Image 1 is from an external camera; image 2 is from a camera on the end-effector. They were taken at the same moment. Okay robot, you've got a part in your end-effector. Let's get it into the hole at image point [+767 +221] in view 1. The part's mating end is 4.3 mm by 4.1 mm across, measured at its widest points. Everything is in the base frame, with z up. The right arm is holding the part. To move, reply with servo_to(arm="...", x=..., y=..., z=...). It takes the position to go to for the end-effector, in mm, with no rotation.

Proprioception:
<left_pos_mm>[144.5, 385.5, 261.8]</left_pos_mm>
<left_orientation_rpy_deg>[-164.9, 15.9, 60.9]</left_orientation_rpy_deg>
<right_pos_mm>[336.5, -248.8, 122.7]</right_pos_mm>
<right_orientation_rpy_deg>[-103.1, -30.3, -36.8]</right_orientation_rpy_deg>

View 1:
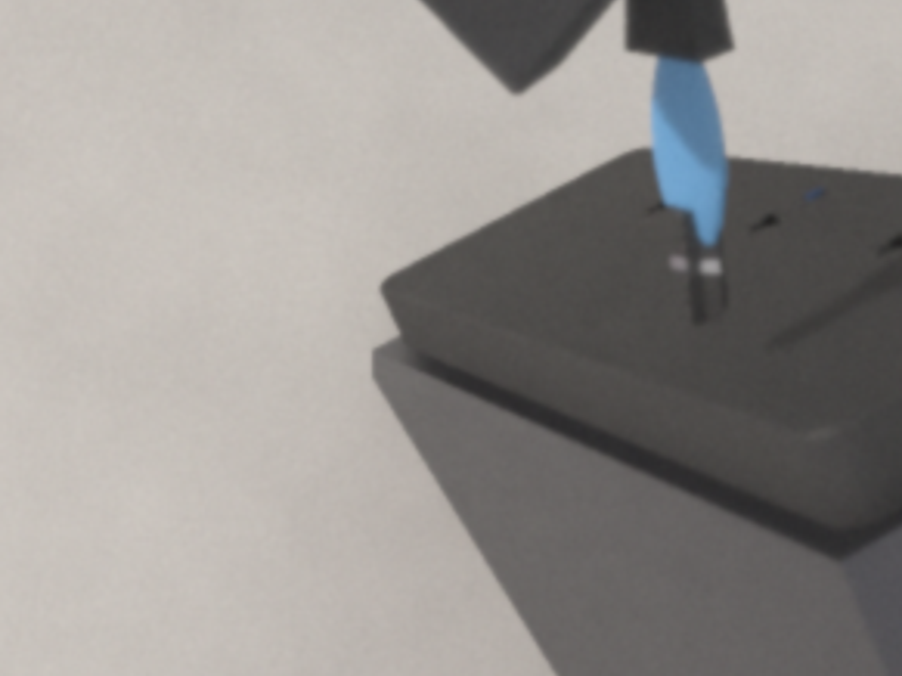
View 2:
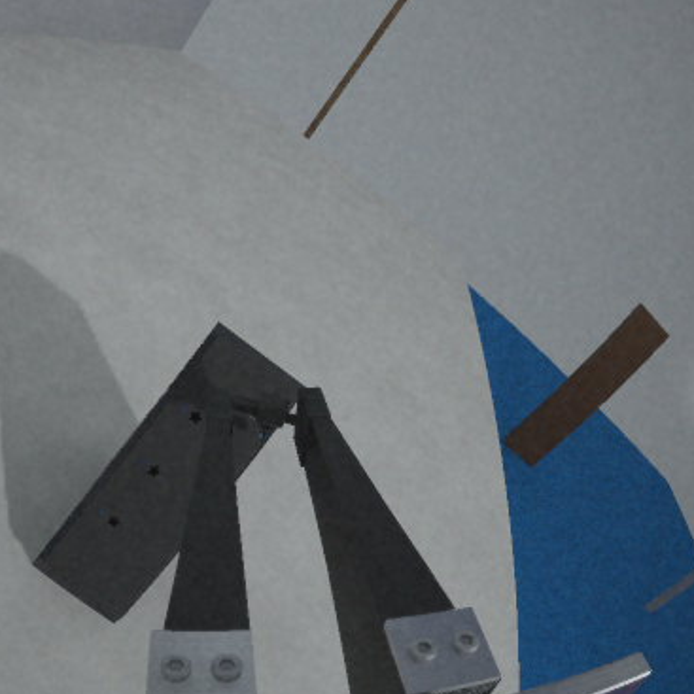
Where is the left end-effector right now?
[144.5, 385.5, 261.8]
